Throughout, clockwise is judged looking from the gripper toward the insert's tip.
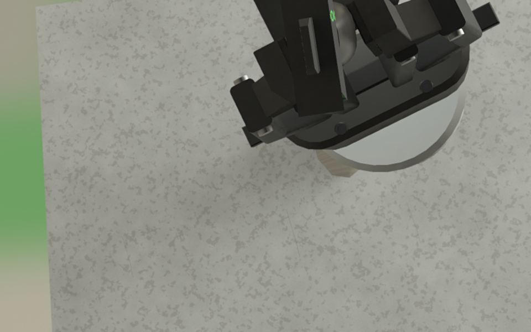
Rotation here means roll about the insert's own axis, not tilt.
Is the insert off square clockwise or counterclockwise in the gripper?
Counterclockwise
